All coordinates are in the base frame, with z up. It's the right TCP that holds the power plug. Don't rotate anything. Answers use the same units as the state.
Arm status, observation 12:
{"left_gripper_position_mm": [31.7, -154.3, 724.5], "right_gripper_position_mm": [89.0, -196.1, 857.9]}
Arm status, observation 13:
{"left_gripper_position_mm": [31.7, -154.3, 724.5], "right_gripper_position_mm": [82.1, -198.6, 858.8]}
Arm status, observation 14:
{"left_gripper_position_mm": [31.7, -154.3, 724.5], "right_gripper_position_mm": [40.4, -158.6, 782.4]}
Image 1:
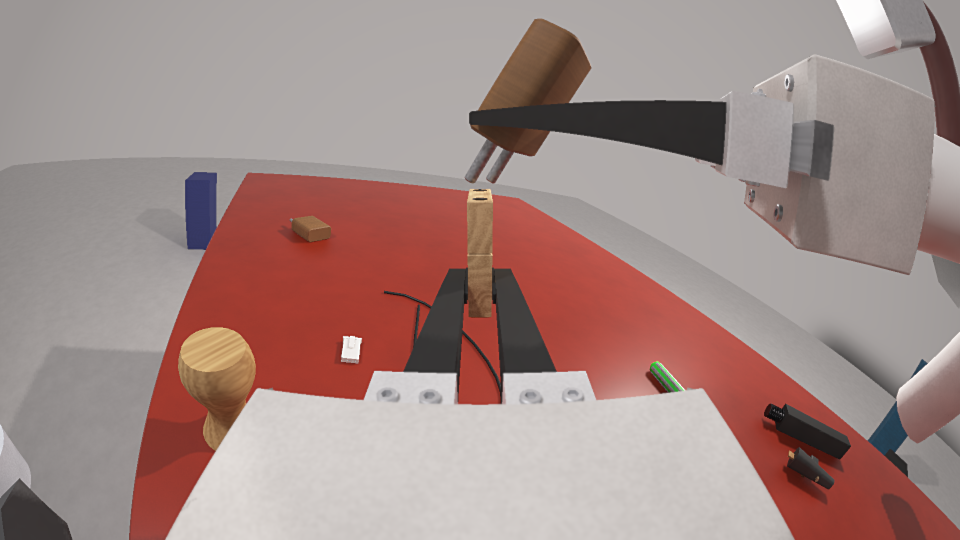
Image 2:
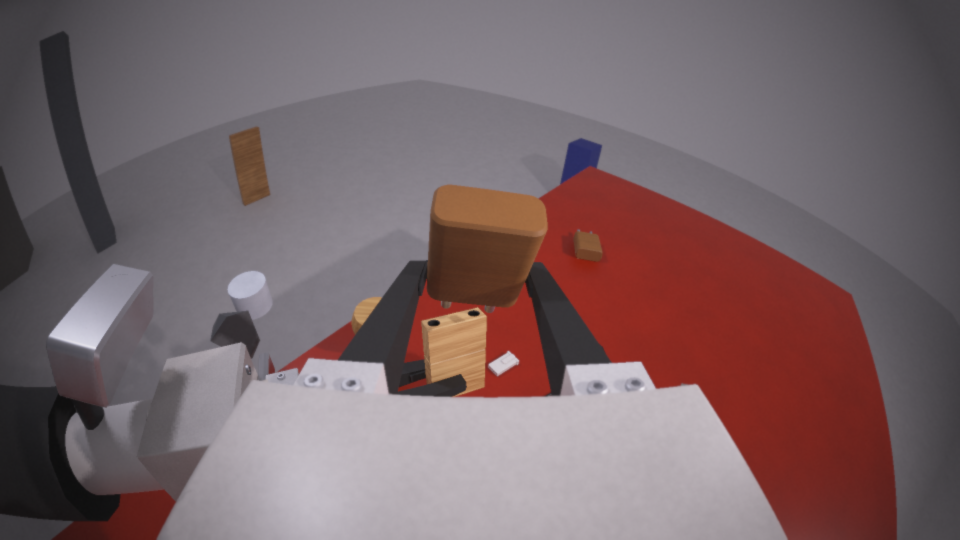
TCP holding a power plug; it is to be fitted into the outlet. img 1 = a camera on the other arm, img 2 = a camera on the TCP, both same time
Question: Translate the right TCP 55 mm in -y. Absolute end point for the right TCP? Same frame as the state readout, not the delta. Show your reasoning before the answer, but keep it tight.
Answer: Now at [40.4, -158.6, 782.4]
Move by [0.0, -55.0, 0.0]
x: 40.4 + 0.0 = 40.4
y: -158.6 - 55.0 = -213.6
z: 782.4 + 0.0 = 782.4
So: [40.4, -213.6, 782.4]
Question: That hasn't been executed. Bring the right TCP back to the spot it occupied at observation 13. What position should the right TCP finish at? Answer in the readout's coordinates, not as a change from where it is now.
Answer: [82.1, -198.6, 858.8]
